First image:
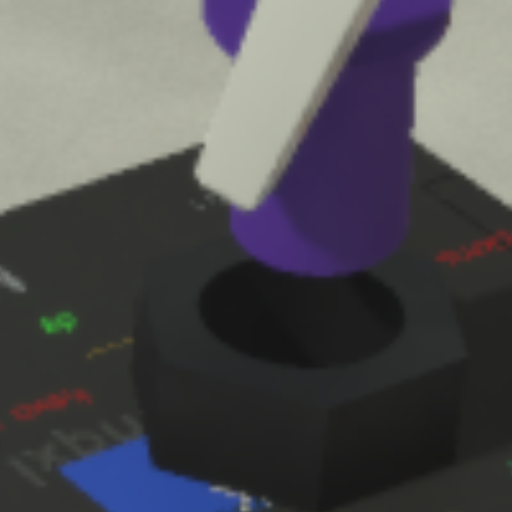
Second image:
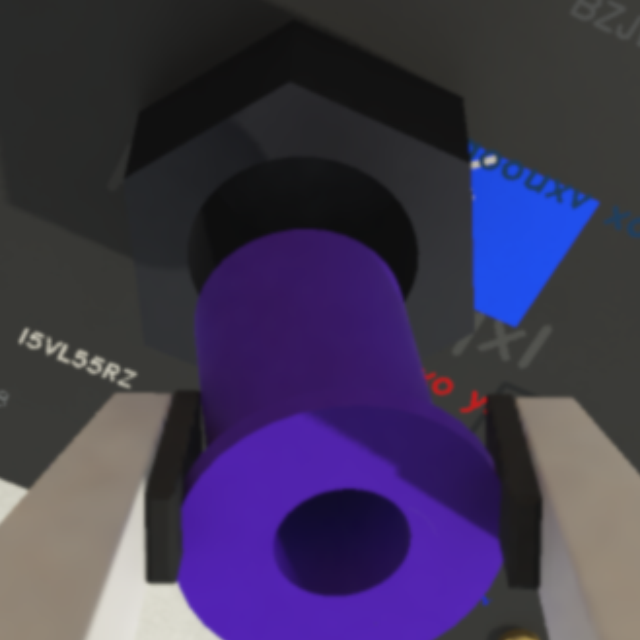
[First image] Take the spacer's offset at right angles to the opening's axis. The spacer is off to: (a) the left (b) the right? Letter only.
b

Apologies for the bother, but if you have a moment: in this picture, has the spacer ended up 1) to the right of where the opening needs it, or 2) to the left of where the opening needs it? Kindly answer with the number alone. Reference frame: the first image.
1

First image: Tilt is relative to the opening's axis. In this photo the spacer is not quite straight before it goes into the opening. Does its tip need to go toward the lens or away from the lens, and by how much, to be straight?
Toward the lens, 7°

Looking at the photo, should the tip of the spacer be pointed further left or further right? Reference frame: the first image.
It should be pointed further left.

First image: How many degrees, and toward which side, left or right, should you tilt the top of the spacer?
3 degrees, right

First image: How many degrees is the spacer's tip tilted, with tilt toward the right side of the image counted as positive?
3°
